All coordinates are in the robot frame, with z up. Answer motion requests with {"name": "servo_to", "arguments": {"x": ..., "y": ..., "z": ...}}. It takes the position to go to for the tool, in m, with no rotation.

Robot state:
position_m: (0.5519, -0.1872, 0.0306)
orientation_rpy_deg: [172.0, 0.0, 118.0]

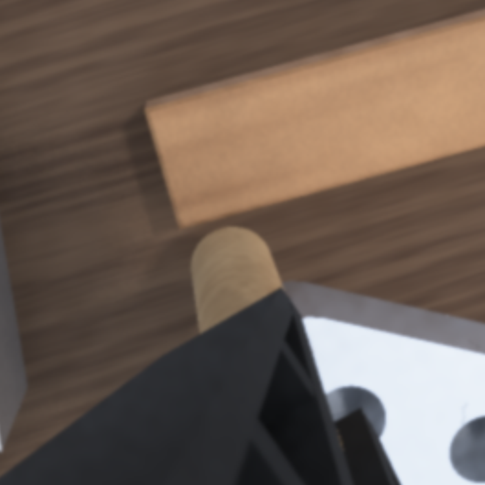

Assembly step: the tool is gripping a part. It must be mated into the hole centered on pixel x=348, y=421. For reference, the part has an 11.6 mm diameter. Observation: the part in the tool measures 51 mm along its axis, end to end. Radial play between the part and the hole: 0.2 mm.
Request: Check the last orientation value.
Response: [172.0, 0.0, 118.0]

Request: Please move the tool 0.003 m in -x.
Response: {"name": "servo_to", "arguments": {"x": 0.5489, "y": -0.1872, "z": 0.0306}}

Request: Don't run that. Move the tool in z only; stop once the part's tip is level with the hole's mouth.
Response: {"name": "servo_to", "arguments": {"x": 0.5519, "y": -0.1872, "z": 0.0292}}
